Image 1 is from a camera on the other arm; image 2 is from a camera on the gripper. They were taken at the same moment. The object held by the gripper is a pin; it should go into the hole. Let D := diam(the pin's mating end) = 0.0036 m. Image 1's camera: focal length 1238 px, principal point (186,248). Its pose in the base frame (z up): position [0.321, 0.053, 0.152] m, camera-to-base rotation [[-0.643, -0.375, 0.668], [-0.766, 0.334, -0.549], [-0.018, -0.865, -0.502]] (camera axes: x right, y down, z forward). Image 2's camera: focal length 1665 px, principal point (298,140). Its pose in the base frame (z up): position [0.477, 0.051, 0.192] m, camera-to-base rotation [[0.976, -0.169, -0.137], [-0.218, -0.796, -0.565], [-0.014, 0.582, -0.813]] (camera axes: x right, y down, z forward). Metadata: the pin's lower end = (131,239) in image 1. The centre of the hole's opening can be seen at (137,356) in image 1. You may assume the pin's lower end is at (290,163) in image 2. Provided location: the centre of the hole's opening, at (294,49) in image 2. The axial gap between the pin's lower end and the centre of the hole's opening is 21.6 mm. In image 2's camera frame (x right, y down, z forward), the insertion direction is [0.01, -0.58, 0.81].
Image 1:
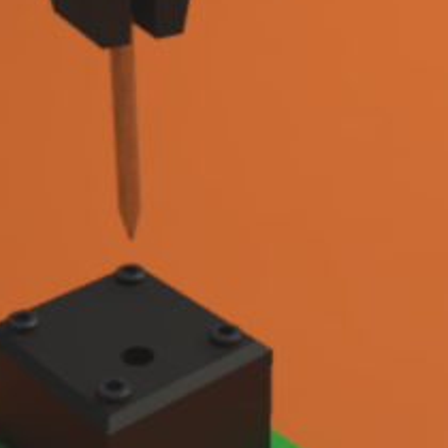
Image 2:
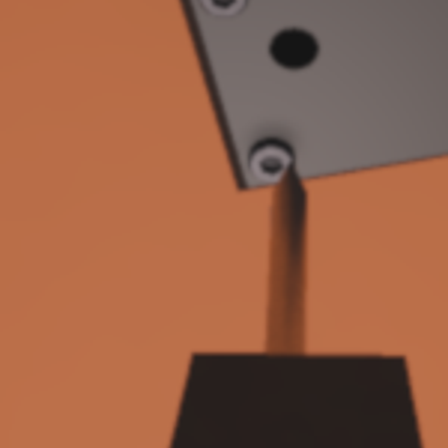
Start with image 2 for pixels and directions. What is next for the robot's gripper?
It's lined up and straight, so slide it straight in.
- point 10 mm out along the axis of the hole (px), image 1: (135,303)
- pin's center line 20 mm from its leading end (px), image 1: (125,119)
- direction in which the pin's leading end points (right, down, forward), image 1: [0.02, 0.86, 0.50]
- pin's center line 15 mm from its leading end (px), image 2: (287,259)
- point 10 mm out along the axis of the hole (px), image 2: (292,99)
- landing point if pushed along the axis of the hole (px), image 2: (294,47)
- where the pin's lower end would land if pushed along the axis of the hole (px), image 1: (136,356)
